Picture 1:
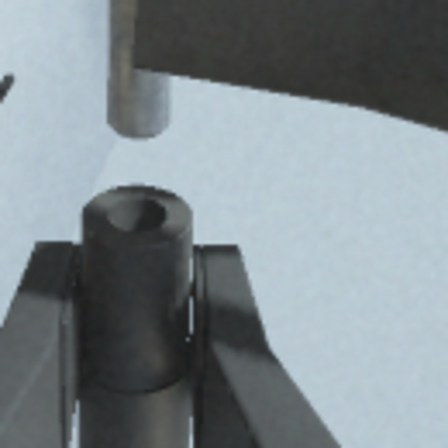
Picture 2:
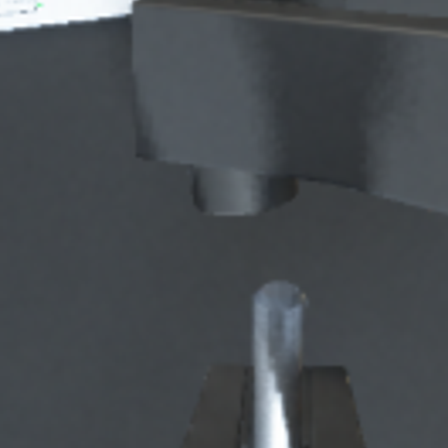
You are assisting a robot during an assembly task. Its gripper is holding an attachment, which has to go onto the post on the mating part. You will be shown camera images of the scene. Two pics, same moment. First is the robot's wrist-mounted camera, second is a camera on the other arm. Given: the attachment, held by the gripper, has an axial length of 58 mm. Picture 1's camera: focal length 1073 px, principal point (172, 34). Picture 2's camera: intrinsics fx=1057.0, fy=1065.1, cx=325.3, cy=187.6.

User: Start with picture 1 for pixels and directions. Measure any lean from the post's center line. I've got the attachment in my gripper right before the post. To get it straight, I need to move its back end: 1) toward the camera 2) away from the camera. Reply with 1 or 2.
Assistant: 1
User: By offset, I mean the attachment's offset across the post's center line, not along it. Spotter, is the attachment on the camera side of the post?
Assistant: No
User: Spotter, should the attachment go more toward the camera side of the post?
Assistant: Yes
